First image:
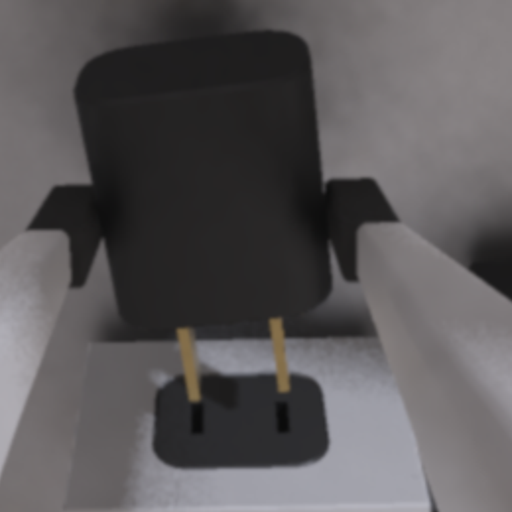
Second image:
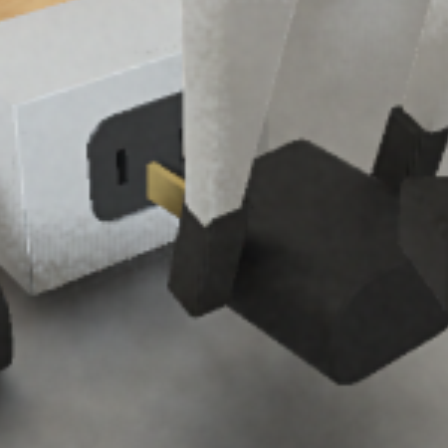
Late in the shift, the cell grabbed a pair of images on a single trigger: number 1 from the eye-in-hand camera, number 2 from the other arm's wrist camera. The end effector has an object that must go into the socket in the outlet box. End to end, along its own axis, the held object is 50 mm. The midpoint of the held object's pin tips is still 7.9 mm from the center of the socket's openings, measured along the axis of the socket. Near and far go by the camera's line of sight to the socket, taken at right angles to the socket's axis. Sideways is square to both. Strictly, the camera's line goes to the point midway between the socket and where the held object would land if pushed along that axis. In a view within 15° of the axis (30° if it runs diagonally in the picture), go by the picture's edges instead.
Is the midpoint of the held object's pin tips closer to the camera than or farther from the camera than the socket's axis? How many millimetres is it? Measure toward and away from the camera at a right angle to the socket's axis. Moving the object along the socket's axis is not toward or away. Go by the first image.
closer, 1.7 mm

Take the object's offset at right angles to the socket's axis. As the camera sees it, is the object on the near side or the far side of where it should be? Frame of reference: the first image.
the near side

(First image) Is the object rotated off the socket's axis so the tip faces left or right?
right

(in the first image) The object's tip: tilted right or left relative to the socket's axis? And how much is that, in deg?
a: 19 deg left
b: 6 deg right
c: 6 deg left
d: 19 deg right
b

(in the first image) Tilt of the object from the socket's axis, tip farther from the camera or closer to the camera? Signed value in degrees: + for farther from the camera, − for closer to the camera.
-3

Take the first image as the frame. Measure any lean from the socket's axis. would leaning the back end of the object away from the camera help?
no
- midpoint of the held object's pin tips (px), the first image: [239, 384]
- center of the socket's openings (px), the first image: [239, 417]
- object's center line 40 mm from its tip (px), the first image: [201, 133]
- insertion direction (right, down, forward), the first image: [0.03, 0.87, 0.50]
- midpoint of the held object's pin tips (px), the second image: [179, 165]
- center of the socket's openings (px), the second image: [153, 155]
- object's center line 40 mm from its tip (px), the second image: [357, 277]
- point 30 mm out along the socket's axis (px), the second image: [260, 231]
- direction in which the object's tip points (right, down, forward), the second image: [-0.60, -0.41, 0.68]
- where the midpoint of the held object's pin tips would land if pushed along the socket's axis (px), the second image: [153, 147]
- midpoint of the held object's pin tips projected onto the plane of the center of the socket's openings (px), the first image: [240, 425]

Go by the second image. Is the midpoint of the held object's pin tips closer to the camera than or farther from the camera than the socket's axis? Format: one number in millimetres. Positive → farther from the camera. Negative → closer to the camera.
-1.2

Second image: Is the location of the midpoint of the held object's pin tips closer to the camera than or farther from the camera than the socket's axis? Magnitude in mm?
closer, 1.2 mm
